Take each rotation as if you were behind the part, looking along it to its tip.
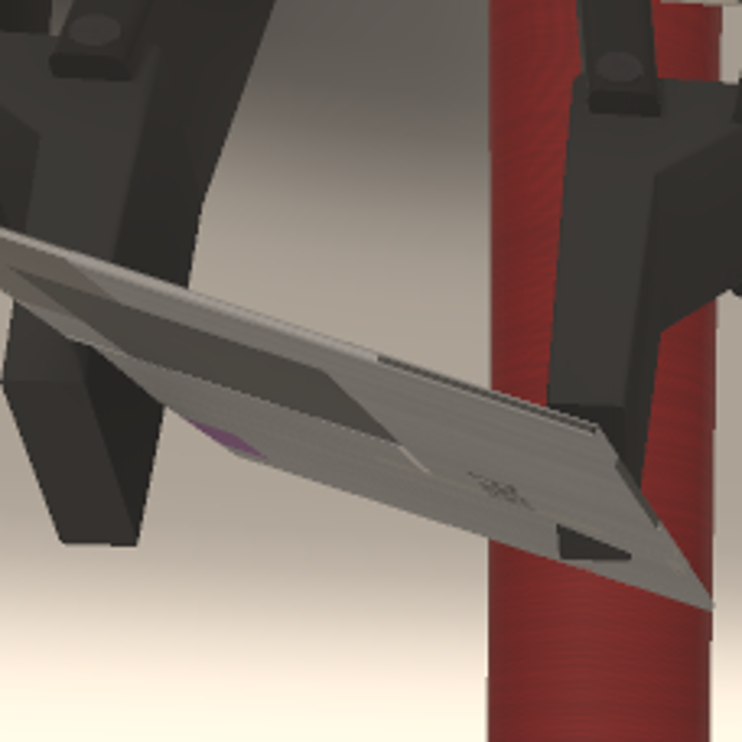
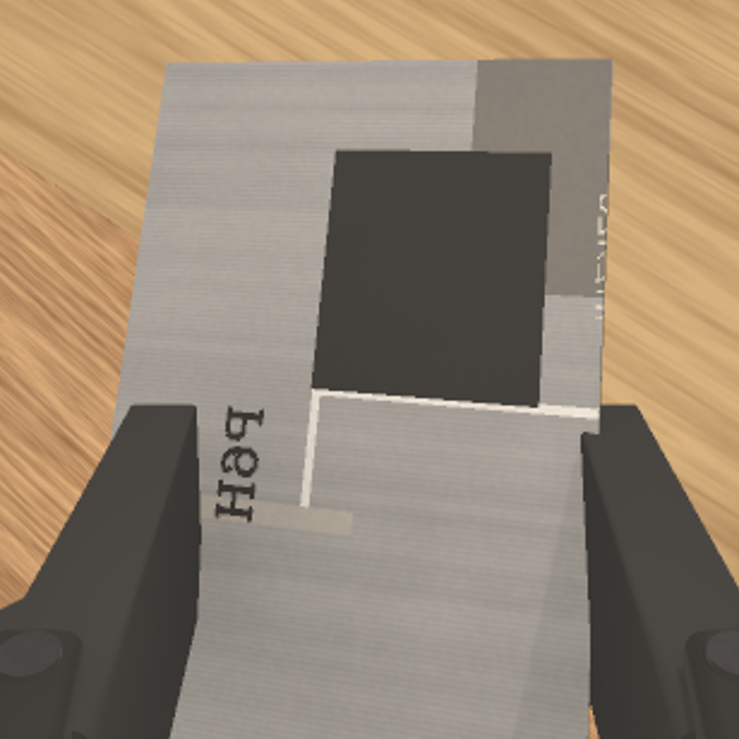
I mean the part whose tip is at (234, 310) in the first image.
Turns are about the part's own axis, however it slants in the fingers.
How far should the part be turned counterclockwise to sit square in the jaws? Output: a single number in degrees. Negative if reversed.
-18
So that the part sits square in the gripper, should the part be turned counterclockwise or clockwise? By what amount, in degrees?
Clockwise, 18°
